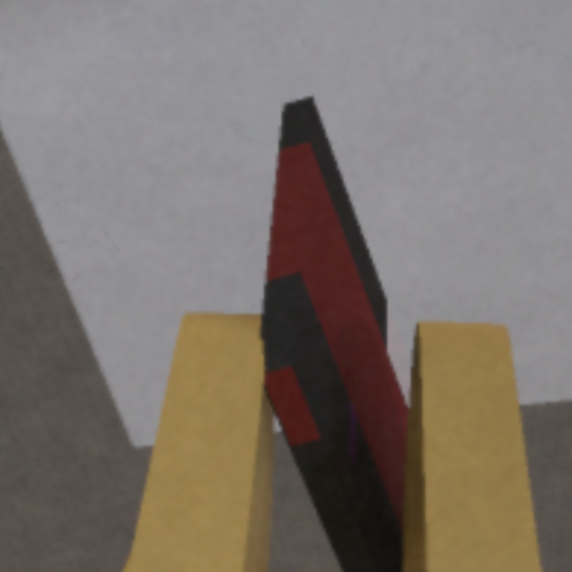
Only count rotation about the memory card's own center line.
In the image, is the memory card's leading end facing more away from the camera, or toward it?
away
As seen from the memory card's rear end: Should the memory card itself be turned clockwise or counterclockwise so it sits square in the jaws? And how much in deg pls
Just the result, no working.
clockwise, 20°
